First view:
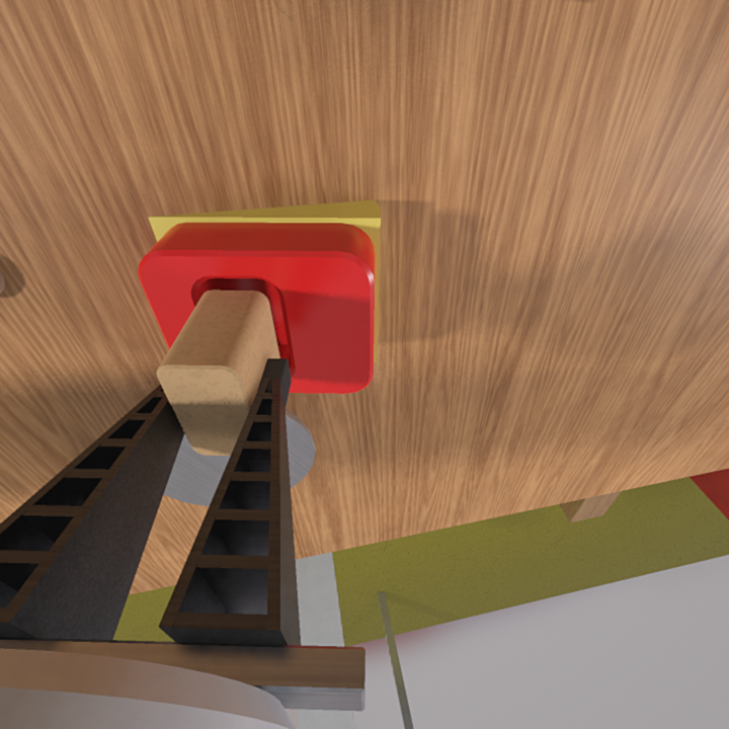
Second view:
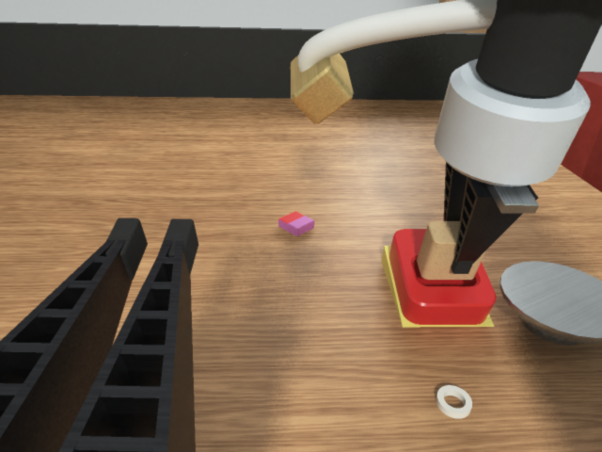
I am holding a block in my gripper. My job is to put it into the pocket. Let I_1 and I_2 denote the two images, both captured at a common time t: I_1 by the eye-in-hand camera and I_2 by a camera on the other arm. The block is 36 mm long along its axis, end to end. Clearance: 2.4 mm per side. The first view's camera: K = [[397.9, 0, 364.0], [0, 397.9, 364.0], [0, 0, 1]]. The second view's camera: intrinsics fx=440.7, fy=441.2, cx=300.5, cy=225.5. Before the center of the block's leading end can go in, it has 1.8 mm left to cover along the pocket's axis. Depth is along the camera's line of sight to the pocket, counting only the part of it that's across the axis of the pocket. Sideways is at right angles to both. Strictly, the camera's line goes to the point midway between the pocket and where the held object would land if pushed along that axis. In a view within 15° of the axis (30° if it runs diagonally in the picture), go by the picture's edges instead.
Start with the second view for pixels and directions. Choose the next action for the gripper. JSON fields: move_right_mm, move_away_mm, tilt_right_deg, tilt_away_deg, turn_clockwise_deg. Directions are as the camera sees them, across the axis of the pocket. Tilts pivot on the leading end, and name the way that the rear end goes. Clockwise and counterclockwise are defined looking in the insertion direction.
{"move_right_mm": 0.6, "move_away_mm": 0.3, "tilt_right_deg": 0, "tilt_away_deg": 0, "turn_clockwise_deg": 0}

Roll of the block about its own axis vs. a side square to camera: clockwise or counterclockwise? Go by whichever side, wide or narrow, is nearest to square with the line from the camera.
Counterclockwise
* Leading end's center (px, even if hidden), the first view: (245, 336)
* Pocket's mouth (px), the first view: (247, 334)
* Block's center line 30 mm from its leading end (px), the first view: (219, 400)
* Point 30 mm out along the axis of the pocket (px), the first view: (222, 397)
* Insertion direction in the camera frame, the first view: [0.02, -0.67, 0.74]
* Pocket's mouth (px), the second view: (445, 270)
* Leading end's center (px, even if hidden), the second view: (444, 268)
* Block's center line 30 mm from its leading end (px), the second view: (456, 238)
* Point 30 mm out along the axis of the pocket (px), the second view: (456, 240)
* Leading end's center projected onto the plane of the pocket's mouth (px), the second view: (444, 270)
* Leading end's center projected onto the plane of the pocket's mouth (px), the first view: (246, 333)
